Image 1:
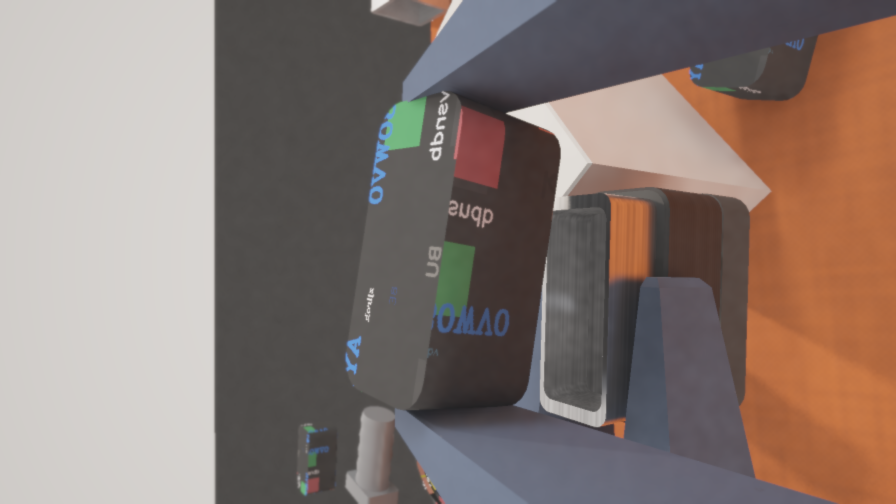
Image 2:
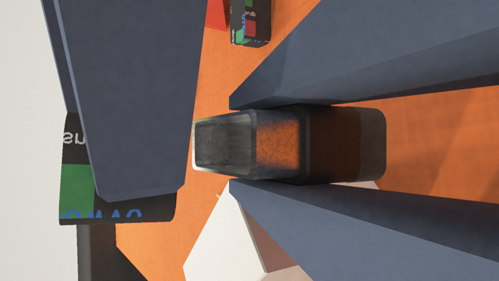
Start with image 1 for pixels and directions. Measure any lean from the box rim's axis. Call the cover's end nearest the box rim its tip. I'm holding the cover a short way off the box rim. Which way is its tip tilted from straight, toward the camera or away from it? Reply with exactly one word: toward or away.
away

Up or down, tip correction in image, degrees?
Up 6°

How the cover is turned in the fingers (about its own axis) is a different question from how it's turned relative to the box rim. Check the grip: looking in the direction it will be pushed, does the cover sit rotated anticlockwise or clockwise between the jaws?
It sits rotated clockwise between the jaws.

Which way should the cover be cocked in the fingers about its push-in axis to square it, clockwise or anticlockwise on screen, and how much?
anticlockwise, 3°

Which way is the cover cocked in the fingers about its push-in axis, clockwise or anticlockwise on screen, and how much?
clockwise, 3°

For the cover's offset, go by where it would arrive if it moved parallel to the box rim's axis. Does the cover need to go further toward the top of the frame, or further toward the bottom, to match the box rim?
Further toward the bottom

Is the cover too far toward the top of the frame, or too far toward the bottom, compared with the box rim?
Too far toward the top

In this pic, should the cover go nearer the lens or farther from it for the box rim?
Nearer

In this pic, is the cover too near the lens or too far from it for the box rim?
Too far

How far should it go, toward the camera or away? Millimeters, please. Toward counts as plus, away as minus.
+4.4 mm

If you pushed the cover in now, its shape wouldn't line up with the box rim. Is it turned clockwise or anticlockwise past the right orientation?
It's turned clockwise past it.

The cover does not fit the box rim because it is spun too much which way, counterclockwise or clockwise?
clockwise

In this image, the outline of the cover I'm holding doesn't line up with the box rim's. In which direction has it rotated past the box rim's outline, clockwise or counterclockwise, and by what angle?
Clockwise, 3°.
